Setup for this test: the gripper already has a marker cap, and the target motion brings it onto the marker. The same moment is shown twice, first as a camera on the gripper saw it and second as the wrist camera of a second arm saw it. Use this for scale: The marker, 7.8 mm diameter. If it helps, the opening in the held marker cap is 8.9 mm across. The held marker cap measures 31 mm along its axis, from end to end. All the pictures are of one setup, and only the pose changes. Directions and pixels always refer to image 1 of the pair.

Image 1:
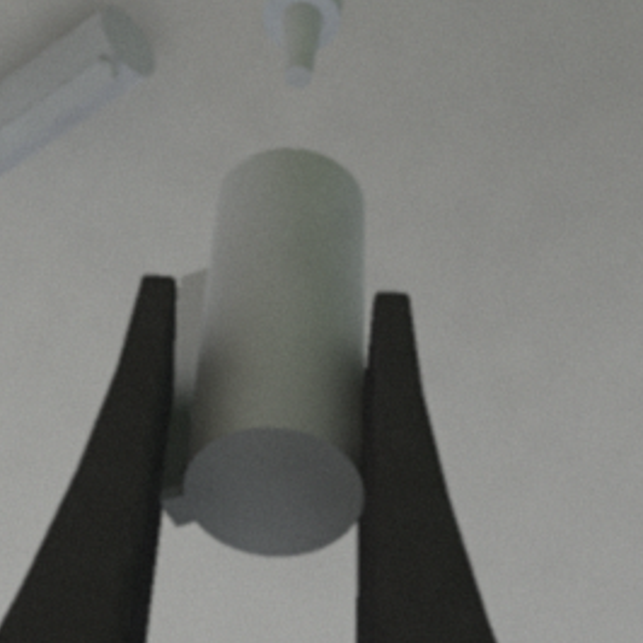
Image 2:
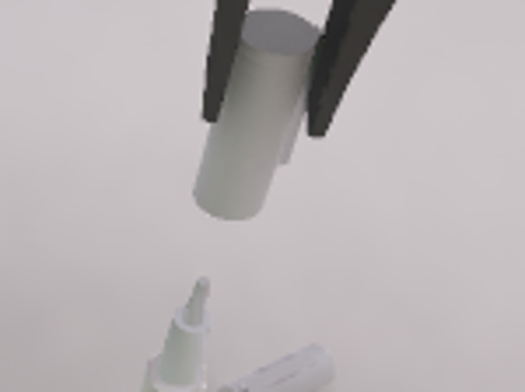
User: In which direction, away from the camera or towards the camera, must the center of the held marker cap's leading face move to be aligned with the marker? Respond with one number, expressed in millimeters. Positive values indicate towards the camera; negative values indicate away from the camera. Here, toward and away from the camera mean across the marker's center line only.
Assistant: 0.0
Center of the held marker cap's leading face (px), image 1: (290, 207)
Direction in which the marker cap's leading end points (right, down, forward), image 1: [0.08, -0.56, 0.83]

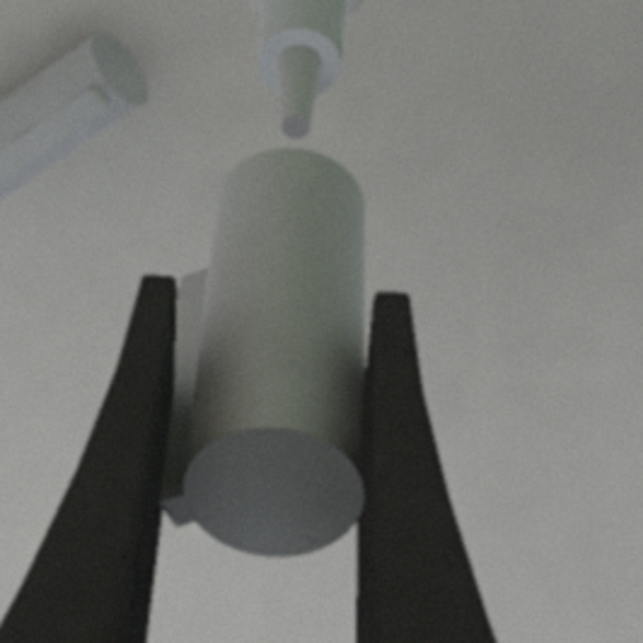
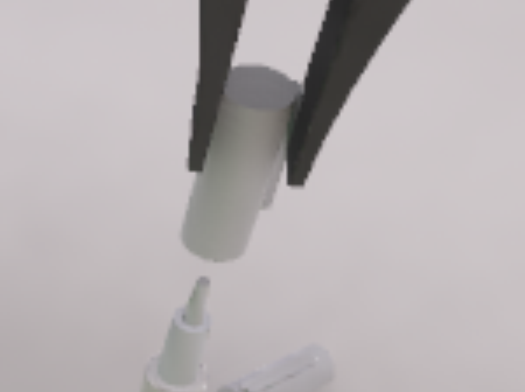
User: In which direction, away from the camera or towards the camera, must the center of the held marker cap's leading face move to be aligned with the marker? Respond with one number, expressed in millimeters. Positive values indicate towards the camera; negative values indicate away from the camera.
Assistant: +2.5
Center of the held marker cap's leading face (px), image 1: (290, 207)
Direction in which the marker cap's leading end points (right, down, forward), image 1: [0.08, -0.56, 0.83]
